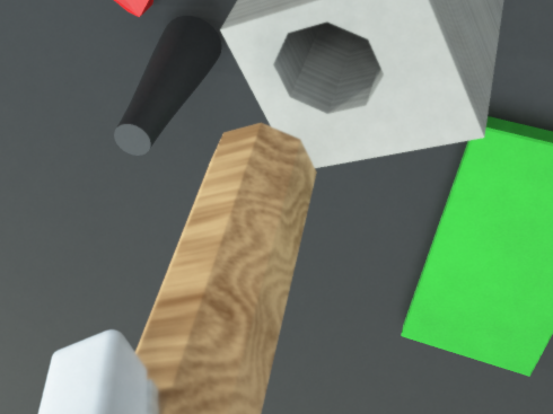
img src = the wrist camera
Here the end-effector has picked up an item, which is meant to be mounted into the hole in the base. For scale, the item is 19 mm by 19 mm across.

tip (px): [262, 166]
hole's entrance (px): [327, 69]
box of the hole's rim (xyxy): [275, 23, 381, 112]
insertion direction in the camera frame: [0.38, -0.59, 0.71]
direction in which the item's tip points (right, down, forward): [0.31, -0.56, 0.77]
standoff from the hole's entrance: 32.4 mm
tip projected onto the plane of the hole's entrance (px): [301, 74]
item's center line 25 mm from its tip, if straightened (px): [224, 256]

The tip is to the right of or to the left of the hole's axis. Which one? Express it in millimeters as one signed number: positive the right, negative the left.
-4.7

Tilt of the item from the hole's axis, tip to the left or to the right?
left

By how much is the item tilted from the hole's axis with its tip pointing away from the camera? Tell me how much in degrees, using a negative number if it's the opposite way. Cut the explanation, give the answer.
4

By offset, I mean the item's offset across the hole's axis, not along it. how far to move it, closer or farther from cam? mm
closer, 3.7 mm

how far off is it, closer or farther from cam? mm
farther, 3.7 mm
